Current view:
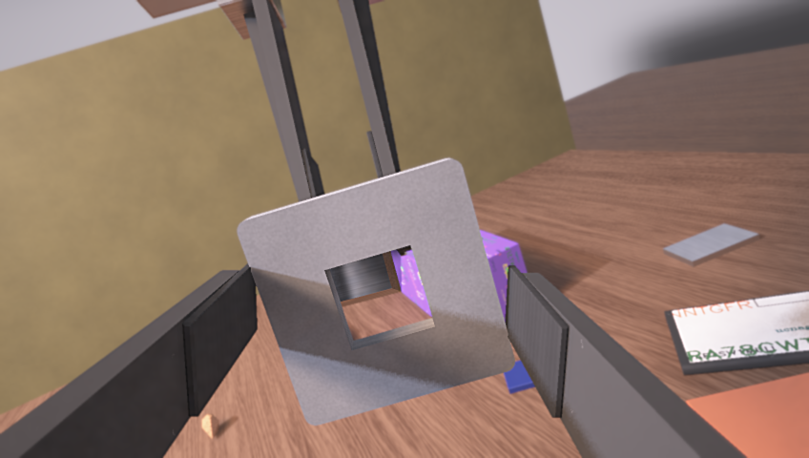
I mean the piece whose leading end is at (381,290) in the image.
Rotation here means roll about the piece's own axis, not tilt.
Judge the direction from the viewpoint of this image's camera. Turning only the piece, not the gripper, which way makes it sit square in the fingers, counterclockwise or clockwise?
clockwise
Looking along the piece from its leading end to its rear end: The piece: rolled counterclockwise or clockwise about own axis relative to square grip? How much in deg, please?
clockwise, 17°
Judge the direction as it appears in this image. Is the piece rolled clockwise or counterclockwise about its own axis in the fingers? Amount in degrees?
counterclockwise, 17°
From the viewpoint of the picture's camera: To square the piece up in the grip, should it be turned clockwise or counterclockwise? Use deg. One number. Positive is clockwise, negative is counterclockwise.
17
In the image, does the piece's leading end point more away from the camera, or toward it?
away
